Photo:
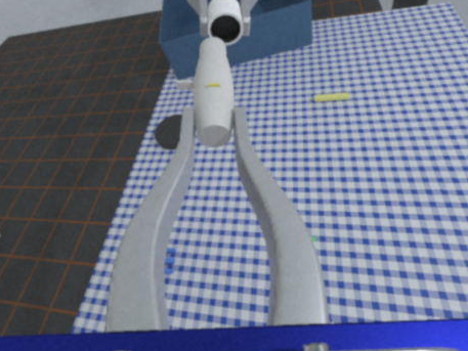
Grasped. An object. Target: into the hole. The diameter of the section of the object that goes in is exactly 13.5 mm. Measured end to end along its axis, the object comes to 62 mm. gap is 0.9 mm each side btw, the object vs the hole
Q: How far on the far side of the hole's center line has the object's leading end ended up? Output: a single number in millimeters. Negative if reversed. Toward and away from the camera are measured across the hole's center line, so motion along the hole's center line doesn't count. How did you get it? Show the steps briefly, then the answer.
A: Tip at (212, 48), hole at (225, 29)
Gap along the axis ≈ 9.5 mm
Pushed straight in, it lands at (212, 39)
Its miss has a component of 8.9 px to the far side
Scale that way ≈ 1.69 px/mm
Offset = 8.9 / 1.69 = 5.3 mm
Answer: 5.3
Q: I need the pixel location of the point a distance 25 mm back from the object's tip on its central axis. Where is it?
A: (213, 76)
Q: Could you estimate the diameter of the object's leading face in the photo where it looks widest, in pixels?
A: 25
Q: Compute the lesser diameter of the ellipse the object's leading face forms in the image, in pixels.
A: 21
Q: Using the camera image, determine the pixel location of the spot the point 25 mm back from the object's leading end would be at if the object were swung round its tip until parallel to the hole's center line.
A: (213, 76)
